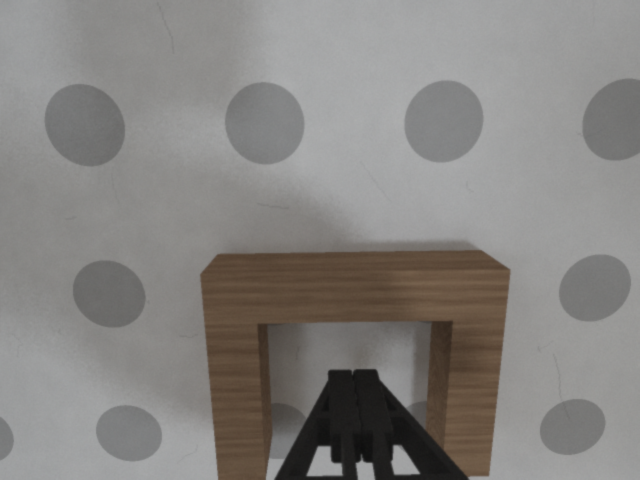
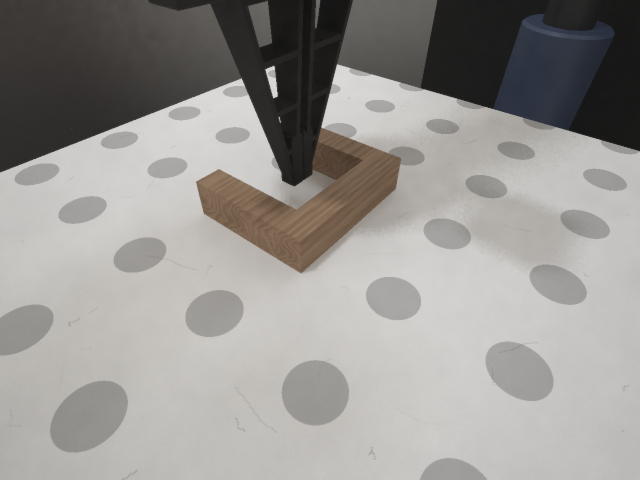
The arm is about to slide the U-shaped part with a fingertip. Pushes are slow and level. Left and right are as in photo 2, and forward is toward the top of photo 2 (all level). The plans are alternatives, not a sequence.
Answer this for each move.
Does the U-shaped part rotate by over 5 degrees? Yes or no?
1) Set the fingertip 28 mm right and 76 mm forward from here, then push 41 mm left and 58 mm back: Yes
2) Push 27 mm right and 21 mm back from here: No
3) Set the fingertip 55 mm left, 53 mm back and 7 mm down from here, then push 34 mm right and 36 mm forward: Yes
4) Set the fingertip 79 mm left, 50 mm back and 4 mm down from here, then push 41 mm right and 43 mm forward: Yes
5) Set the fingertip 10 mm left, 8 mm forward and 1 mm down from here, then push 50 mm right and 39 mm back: No
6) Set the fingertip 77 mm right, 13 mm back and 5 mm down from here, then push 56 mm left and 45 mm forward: Yes
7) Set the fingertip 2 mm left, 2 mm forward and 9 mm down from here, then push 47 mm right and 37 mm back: No
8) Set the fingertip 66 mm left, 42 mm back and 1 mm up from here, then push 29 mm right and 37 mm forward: Yes
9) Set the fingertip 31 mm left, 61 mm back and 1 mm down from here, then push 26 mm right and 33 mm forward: No
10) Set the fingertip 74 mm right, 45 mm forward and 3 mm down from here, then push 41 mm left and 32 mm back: No
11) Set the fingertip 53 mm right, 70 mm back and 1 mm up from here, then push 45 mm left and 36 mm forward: Yes
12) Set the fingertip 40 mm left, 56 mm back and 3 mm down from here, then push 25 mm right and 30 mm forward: No
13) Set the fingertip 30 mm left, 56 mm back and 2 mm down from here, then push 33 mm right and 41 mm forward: No
